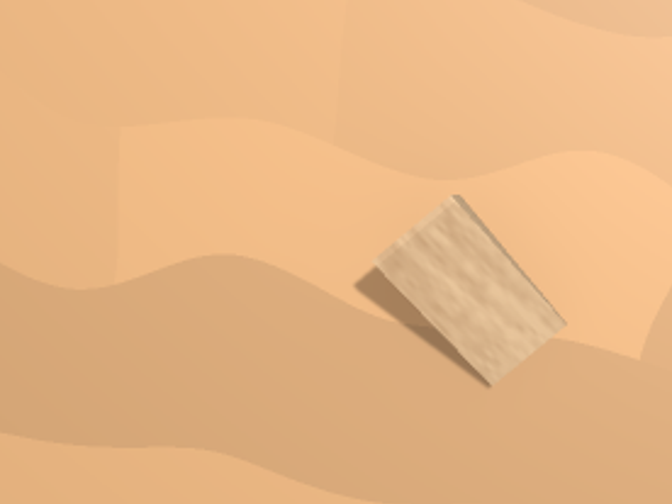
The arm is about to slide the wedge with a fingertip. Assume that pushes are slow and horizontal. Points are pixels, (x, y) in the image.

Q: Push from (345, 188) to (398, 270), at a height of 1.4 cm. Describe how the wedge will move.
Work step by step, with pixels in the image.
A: In the image, it goes mostly down.
The center of mass is at (460, 276).
The push's line passes left of the center of mass.
Pushing down, left of the center of mass, turns it counterclockwise.
Answer: It slides, and turns counterclockwise by about 30° (seen from above).
